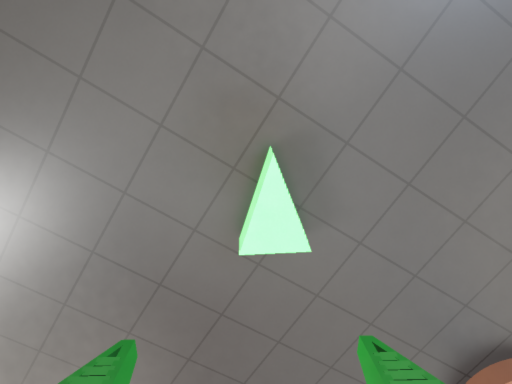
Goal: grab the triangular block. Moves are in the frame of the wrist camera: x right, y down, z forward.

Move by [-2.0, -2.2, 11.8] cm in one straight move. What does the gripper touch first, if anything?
The triangular block

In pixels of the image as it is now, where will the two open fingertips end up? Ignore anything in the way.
[167, 234] and [275, 233]
